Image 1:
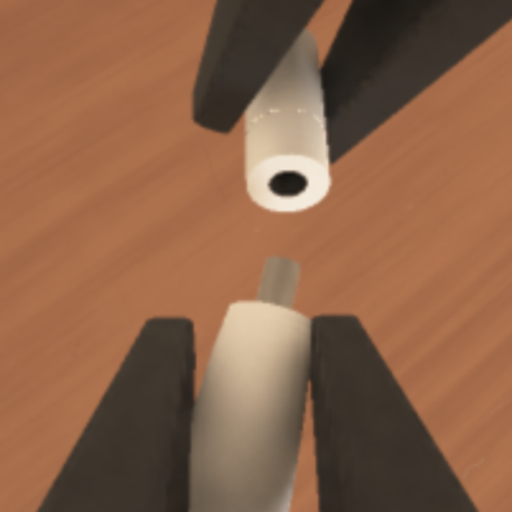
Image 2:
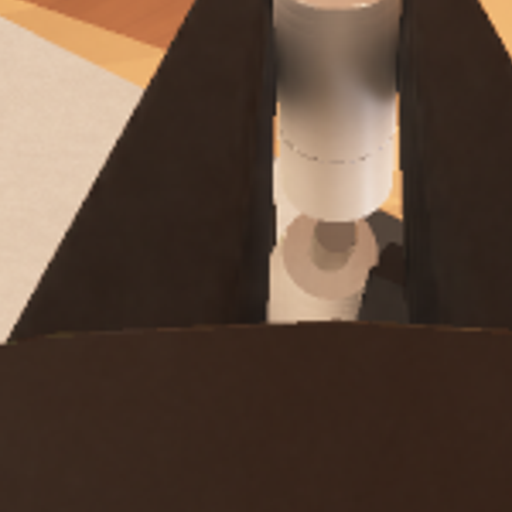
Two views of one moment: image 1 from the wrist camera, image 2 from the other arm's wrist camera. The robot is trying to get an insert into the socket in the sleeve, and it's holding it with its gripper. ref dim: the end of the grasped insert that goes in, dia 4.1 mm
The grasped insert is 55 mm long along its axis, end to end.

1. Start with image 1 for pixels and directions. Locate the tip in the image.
(283,263)
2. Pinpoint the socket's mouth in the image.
(288,184)
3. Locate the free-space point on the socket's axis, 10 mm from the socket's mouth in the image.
(291,251)
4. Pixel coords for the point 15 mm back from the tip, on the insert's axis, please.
(253,392)
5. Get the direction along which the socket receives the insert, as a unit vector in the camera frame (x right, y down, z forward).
[0.01, -0.80, 0.59]
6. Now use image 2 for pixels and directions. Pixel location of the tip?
(336,232)
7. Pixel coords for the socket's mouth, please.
(336,176)
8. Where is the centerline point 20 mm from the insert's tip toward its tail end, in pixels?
(318,285)
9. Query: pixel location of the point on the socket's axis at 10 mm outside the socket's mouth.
(336,248)
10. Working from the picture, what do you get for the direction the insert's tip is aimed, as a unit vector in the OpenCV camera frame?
[0.08, -0.49, -0.87]
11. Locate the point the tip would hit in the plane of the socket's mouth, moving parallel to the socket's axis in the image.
(336,158)
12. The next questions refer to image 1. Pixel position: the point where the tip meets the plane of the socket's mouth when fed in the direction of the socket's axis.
(280,194)
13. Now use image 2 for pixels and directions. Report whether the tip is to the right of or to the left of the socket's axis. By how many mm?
0 mm
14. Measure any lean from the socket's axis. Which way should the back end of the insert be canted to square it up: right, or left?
It should be canted right.
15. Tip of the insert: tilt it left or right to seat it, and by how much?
Left by 5.6°
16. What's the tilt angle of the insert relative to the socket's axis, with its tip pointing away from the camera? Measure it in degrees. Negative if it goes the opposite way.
-21.2
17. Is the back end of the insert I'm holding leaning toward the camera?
No.
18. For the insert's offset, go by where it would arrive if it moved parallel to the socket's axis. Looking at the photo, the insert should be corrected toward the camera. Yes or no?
Yes
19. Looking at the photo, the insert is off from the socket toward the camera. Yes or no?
No
